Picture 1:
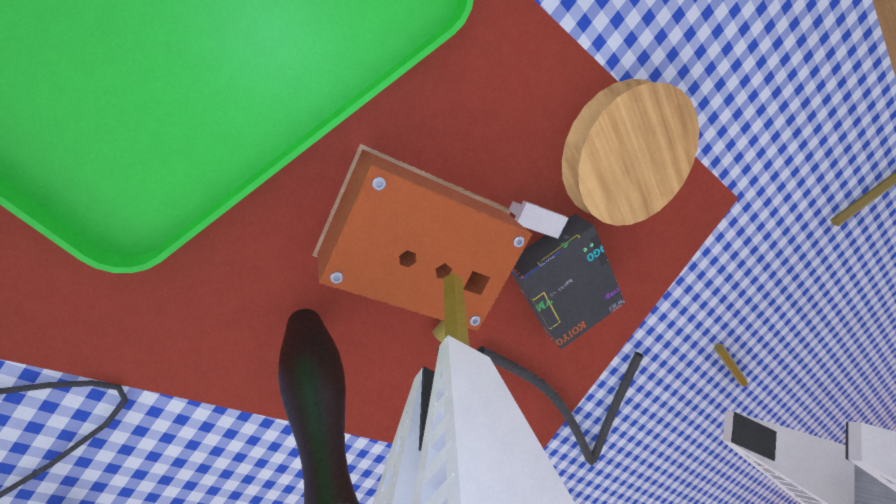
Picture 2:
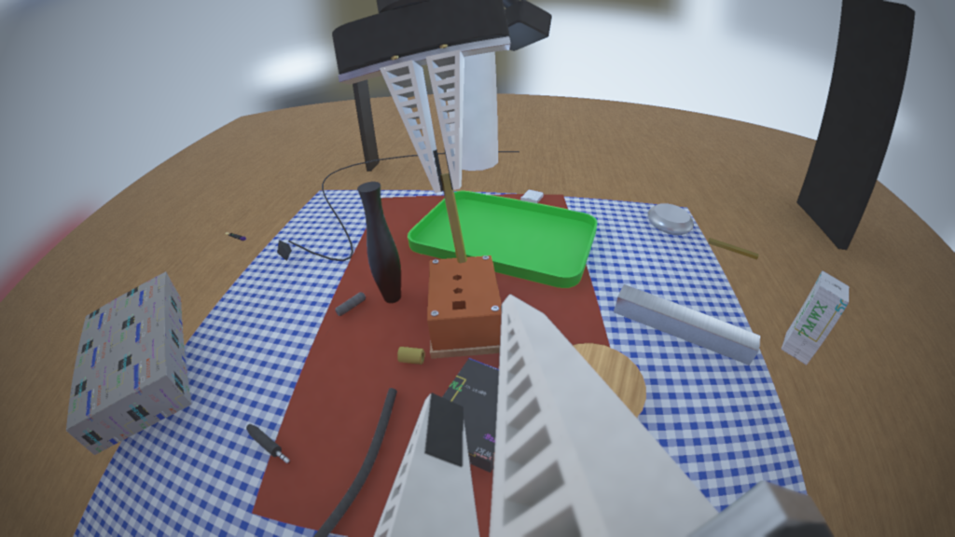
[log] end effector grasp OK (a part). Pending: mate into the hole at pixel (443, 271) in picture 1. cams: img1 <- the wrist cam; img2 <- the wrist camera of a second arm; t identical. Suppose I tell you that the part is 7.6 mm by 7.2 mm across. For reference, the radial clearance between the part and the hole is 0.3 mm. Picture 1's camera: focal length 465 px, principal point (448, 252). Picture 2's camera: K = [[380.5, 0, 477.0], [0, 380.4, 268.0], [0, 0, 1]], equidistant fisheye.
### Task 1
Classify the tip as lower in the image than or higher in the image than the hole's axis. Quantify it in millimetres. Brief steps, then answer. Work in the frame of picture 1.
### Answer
Tip at (452, 281), hole at (443, 271)
Gap along the axis ≈ 23.2 mm
Pushed straight in, it lands at (437, 257)
Its miss has a component of 14.4 px up in the image
Scale that way ≈ 2.0 px/mm
Offset = 14.4 / 2.0 = 7.2 mm
=> Higher, 7.2 mm
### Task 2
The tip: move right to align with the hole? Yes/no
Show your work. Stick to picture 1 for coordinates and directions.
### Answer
Tip at (452, 281), hole at (443, 271)
Gap along the axis ≈ 23.2 mm
Pushed straight in, it lands at (437, 257)
Its miss has a component of 5.5 px left
Scale that way ≈ 2.16 px/mm
Offset = 5.5 / 2.16 = 2.5 mm
=> Yes
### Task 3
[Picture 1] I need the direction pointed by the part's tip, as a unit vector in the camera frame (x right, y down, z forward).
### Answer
[-0.02, -0.41, 0.91]
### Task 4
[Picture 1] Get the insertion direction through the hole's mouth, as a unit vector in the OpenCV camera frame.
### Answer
[-0.27, -0.40, 0.88]
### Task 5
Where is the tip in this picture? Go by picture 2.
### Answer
(462, 261)
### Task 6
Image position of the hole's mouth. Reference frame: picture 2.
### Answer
(458, 290)
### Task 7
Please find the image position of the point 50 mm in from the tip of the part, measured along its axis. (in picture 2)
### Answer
(449, 197)
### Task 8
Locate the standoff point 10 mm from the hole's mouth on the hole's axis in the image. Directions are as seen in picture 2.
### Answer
(457, 280)
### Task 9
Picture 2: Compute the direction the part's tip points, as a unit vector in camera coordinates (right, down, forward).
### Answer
[0.17, 0.92, 0.35]
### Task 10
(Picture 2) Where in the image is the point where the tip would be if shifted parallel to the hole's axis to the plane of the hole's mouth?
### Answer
(464, 286)
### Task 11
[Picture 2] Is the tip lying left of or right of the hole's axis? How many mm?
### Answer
Right, 5.2 mm
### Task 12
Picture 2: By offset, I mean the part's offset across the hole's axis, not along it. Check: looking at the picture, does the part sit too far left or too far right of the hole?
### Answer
Too far right
